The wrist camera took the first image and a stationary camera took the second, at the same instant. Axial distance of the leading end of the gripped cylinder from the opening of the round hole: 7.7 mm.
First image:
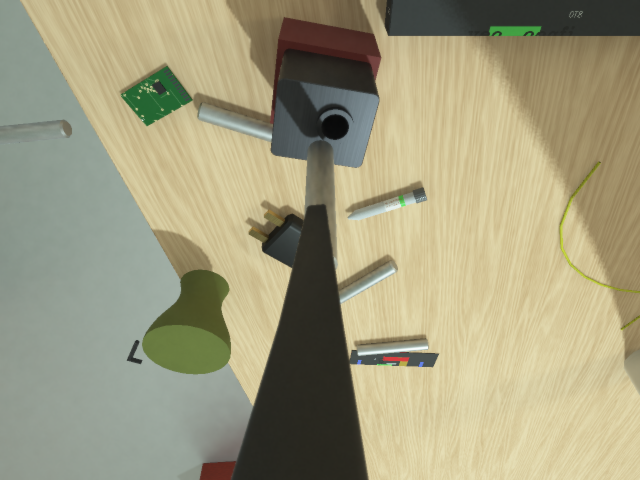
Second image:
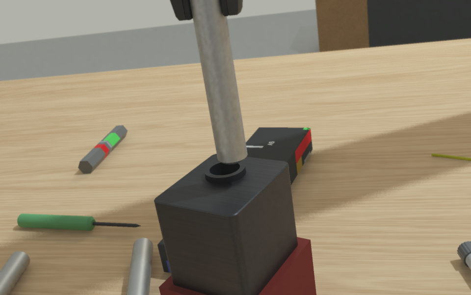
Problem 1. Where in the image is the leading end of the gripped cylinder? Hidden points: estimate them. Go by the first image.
(320, 150)

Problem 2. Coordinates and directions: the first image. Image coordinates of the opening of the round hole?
(335, 127)

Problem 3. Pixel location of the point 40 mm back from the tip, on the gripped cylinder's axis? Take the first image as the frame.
(320, 203)

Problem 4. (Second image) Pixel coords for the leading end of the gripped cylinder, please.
(232, 159)

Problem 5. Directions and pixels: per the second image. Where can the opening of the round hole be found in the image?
(224, 168)

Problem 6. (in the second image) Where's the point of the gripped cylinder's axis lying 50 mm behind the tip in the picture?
(212, 31)

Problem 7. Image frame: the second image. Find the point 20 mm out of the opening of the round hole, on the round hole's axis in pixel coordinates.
(216, 123)

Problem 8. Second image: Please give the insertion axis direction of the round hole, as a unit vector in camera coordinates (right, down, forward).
[0.15, 0.91, 0.39]

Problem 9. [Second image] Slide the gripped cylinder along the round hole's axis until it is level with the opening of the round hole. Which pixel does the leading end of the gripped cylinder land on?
(235, 176)

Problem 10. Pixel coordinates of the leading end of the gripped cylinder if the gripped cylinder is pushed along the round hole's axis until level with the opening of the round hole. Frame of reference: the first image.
(320, 142)

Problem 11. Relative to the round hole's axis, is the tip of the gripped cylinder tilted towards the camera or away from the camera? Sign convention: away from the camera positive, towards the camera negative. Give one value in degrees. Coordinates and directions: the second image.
0

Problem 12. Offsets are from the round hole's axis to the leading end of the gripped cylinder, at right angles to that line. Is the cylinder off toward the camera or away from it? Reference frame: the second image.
toward

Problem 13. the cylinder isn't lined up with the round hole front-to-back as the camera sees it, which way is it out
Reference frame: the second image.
forward, toward the camera

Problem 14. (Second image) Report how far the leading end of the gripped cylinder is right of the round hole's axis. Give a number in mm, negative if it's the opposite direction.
3.9

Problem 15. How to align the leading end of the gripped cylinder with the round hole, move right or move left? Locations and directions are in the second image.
left
